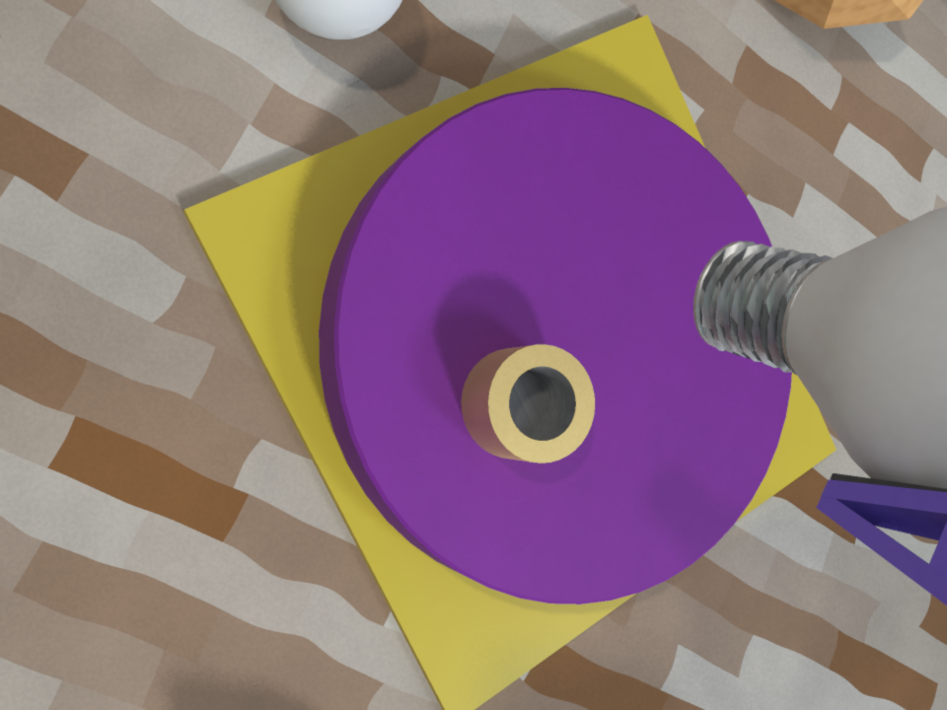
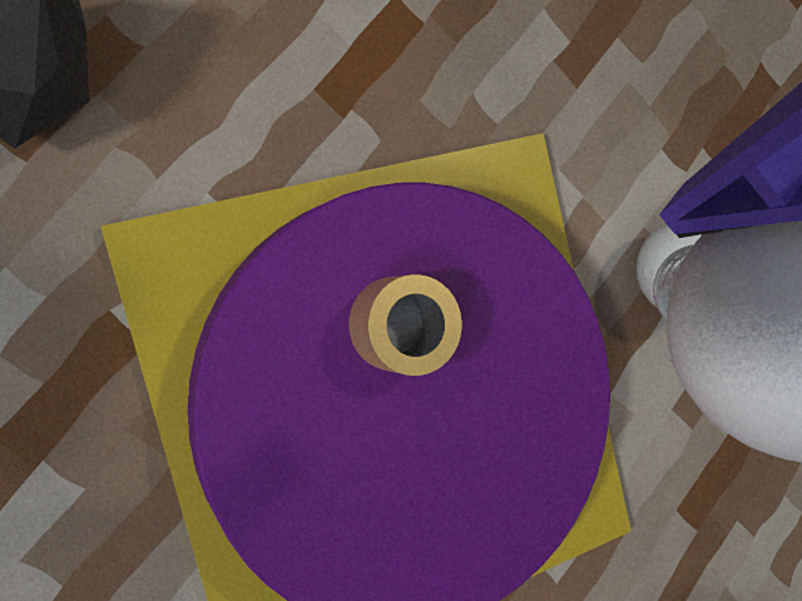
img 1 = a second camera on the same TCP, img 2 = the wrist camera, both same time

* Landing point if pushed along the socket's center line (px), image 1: (494, 334)
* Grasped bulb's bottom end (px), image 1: (729, 294)
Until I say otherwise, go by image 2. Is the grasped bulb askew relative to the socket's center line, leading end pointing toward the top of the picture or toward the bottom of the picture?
Up
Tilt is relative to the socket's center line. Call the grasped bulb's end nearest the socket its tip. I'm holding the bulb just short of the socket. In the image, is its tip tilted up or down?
Up
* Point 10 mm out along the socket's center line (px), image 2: (433, 326)
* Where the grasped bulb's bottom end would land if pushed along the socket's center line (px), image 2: (475, 294)
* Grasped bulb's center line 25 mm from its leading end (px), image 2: (779, 313)
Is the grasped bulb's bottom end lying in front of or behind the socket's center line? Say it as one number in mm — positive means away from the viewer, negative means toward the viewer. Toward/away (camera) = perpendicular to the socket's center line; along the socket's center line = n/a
16
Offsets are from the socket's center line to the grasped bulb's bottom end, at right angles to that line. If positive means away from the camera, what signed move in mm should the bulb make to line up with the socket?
-16 mm
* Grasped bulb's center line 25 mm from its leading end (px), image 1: (920, 344)
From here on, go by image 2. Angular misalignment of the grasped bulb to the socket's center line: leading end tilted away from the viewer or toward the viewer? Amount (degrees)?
Away, 20°
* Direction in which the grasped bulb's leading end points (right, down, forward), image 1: [-0.55, -0.26, 0.79]
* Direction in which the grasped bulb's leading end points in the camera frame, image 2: [-0.03, -0.16, 0.99]
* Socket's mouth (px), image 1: (542, 403)
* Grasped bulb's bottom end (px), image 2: (695, 287)
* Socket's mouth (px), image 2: (416, 325)
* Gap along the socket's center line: 74 mm
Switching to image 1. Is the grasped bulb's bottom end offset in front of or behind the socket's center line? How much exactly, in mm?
In front, 10 mm
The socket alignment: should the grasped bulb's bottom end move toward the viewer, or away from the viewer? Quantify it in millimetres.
Away, 10 mm
